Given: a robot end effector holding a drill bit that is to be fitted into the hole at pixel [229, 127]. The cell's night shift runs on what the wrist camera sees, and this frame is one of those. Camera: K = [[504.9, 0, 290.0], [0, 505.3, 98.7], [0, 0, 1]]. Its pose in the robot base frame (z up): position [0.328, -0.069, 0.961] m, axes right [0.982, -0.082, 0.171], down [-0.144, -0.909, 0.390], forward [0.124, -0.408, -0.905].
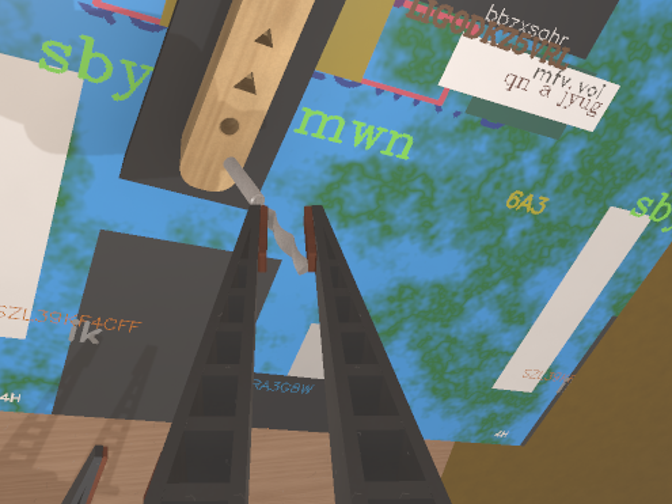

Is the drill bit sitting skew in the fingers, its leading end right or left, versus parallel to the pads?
Left
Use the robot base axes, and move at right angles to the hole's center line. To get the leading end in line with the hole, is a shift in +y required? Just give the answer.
Yes
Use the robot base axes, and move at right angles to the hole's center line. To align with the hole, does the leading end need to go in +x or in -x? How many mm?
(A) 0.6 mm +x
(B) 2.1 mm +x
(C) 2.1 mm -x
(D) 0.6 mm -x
B
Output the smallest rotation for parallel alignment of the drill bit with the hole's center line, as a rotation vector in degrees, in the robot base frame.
[-2, -16, 0]
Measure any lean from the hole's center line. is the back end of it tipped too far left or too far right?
right
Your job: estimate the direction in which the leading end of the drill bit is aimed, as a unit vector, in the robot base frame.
[-0.27, 0.03, -0.96]
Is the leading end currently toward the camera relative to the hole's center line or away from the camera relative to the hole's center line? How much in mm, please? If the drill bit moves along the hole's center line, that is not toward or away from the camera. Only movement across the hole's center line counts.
Away, 14.8 mm
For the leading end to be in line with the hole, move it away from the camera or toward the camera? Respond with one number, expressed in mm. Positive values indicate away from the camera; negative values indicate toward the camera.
-14.8
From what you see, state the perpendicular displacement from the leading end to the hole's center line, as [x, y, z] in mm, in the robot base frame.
[2.1, 14.8, 0.0]
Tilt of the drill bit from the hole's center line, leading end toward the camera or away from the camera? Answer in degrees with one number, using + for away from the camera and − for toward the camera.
-1
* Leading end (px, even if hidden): (229, 162)
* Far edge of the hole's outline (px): (230, 135)
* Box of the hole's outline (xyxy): [220, 118, 239, 135]
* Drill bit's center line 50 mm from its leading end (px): (284, 238)
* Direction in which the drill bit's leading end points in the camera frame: [-0.44, -0.36, 0.82]
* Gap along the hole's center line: 0.7 mm
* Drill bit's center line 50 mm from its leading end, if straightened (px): (239, 246)
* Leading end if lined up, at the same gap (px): (229, 128)
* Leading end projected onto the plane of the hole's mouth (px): (229, 161)
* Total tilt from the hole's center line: 16°
